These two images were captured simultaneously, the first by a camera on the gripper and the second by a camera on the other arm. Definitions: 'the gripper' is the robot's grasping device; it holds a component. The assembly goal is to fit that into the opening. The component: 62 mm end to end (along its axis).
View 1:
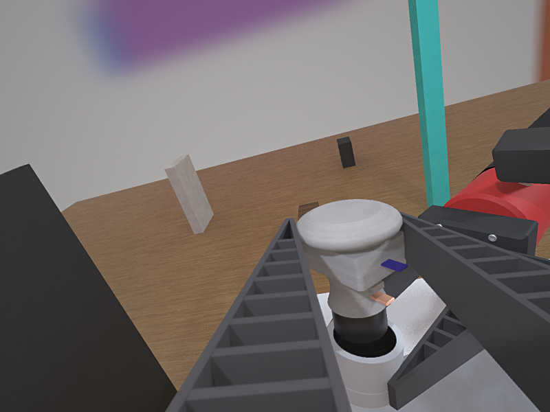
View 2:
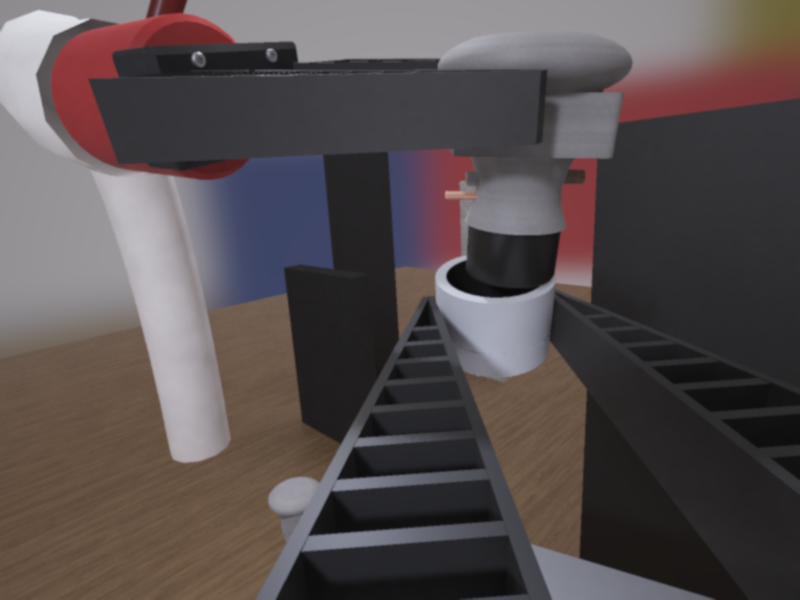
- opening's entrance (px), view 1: (363, 334)
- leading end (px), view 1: (360, 325)
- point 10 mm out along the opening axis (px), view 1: (364, 317)
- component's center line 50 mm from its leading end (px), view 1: (347, 235)
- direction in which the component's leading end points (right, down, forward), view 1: [0.19, 0.94, 0.28]
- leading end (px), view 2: (508, 273)
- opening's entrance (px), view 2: (494, 275)
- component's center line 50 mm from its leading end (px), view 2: (527, 93)
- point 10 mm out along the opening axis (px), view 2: (495, 245)
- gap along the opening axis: 1.6 mm
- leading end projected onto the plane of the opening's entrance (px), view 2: (508, 277)
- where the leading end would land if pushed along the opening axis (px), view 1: (360, 328)
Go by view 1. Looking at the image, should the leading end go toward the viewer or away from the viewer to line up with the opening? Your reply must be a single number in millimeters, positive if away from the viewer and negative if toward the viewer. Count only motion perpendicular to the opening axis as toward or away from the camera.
-4.4
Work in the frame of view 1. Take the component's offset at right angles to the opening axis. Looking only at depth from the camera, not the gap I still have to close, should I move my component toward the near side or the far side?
Toward the near side.
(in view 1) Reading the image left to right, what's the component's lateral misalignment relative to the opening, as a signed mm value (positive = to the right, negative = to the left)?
-1.6 mm
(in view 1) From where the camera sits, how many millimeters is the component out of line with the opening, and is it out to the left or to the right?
1.6 mm, to the left
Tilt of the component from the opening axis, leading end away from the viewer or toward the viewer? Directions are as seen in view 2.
toward
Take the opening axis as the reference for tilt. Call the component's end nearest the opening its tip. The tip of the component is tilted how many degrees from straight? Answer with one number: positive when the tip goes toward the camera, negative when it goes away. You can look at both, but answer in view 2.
+6°
